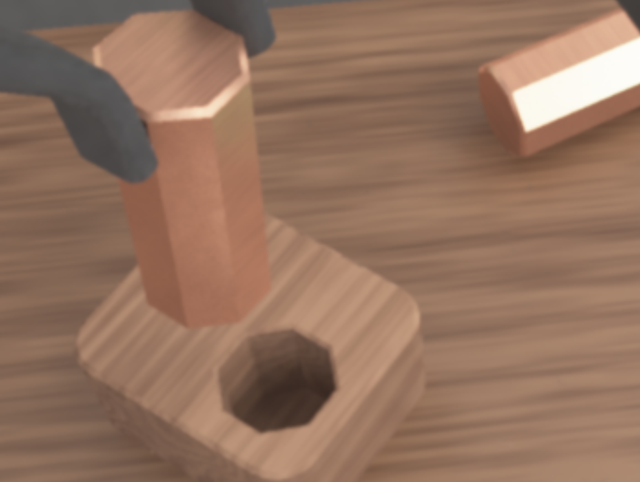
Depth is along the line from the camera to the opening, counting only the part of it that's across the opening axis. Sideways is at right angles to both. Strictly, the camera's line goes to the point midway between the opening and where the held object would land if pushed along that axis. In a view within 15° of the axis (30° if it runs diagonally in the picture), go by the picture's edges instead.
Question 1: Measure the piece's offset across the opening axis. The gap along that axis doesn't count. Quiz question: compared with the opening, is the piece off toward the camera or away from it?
Away from it
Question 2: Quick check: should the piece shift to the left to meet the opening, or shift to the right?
It should shift to the right.
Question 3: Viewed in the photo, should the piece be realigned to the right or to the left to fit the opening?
Right
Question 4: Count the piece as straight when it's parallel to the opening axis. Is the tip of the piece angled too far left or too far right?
Too far left
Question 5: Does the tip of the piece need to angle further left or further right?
Further right
